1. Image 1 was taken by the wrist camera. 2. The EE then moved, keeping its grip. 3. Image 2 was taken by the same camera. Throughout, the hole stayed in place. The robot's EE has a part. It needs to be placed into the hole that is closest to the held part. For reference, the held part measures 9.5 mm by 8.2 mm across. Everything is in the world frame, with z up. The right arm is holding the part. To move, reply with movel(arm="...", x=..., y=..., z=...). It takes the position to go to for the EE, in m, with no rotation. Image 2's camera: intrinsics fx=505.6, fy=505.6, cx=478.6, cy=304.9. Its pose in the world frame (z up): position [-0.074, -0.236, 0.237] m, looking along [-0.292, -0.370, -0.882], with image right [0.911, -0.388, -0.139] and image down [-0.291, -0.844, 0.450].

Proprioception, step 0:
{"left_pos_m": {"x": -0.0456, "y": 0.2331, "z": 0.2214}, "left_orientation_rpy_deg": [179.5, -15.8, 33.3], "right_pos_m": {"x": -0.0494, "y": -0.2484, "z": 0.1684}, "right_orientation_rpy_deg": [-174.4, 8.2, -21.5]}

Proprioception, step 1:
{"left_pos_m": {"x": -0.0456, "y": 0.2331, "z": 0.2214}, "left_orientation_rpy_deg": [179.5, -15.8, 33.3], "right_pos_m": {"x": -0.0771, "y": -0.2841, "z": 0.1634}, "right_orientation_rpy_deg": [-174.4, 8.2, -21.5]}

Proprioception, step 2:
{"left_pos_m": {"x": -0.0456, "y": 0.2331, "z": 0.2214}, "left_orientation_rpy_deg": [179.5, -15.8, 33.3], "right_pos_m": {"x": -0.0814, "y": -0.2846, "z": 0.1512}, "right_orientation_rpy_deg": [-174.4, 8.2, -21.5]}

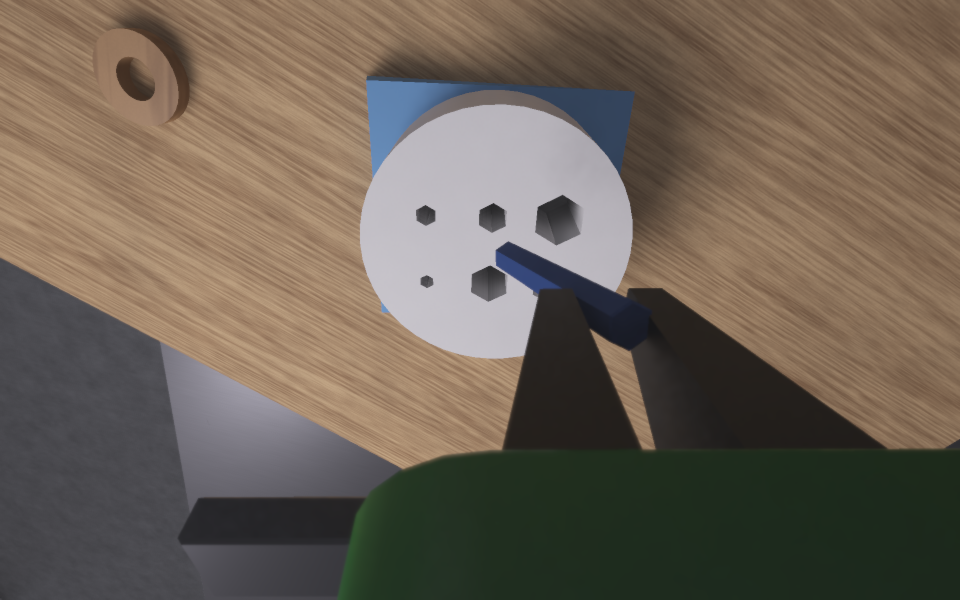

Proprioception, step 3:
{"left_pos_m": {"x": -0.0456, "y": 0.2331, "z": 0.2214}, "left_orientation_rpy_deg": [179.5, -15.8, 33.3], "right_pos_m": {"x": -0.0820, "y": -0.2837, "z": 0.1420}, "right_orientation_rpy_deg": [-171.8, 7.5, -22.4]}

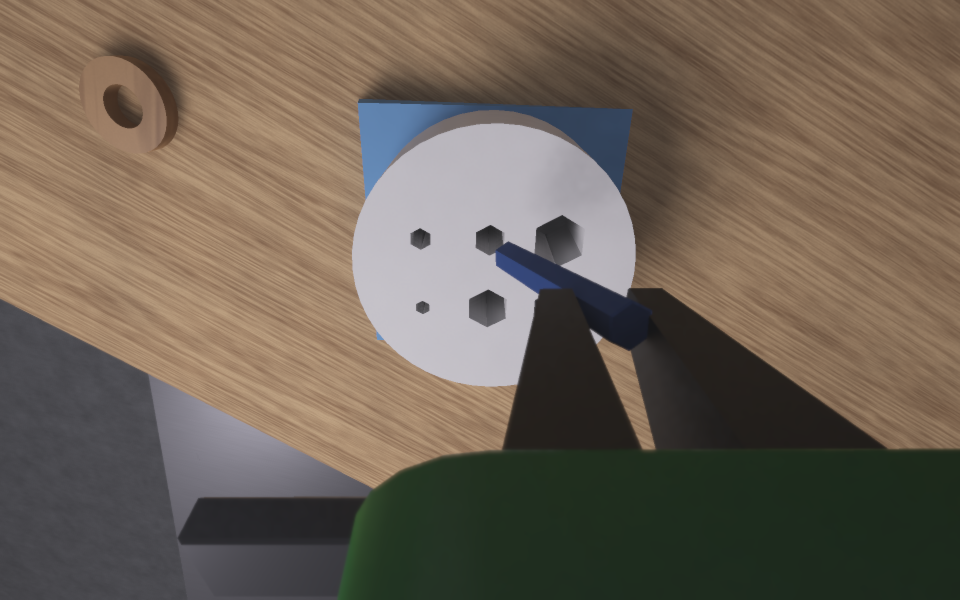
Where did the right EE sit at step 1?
{"x": -0.0771, "y": -0.2841, "z": 0.1634}
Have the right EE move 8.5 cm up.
movel(arm="right", x=-0.0820, y=-0.2837, z=0.2270)
